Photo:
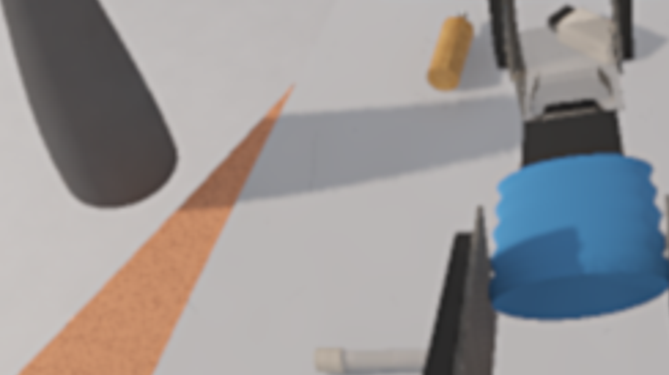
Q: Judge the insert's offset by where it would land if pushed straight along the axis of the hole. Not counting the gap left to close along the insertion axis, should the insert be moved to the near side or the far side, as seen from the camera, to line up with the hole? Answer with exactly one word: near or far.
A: near
